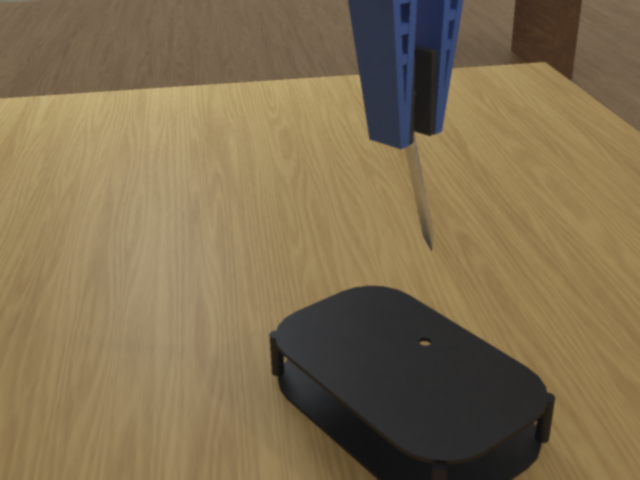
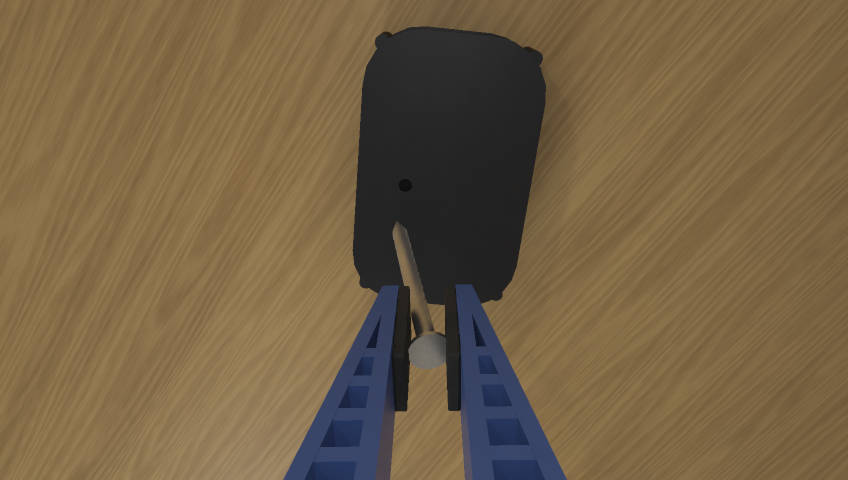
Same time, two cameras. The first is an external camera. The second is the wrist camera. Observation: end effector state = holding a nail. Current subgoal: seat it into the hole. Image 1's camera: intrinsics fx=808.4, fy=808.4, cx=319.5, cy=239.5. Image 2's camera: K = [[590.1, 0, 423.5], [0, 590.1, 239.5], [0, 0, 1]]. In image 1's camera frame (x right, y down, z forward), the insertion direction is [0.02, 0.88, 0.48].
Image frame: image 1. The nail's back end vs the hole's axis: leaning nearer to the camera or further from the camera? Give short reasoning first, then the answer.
If it were straight, the nail would be seen about 61° from end-on
It's seen about 58° from end-on
Its back end leans 61 - 58 = 3° nearer to the camera, so its tip points further from the camera
Final answer: nearer
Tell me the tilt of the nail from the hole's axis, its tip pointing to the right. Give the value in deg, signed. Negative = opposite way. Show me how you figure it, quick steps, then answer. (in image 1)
Tip at x=431, y=250
30 mm back along its center line: x=416, y=173
If it were straight, that would be at x=435, y=169
The difference has a component of 19.3 px to the left
At about 3.11 px/mm, that's 19.3 / 3.11 = 6.2 mm
Its back end leans asin(6.2 / 30) = 12° that way, so its tip points to the right
Final answer: 12
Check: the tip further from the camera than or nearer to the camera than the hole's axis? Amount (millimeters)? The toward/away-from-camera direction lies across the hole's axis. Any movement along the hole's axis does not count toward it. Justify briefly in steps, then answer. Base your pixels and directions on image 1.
Image 1: tip at x=431, y=250, hole at x=424, y=341
Image 2: tip at x=397, y=222, hole at x=405, y=185
Let g be the gap along the axis, d the offset away from image 1's camera, and s the offset to the right in image 1
s ≈ 0.9 mm
In image 1 it looks 30.9 mm out along the axis: 0.81 g + 0.59 d = 30.9
In image 2 it looks -0.9 mm across the axis (right is positive): -0.68 d - 0.73 s = -0.9
Solving: g = 37.9 mm, d = 0.4 mm
Final answer: 0.4 mm further
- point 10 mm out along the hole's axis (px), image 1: x=425, y=318
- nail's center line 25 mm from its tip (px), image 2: x=408, y=268
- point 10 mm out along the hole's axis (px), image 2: x=404, y=194
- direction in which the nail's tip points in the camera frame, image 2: [-0.16, -0.49, 0.86]
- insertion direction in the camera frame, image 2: [0.01, -0.38, 0.92]
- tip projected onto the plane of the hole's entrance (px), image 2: x=402, y=184
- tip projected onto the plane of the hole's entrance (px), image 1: x=427, y=340
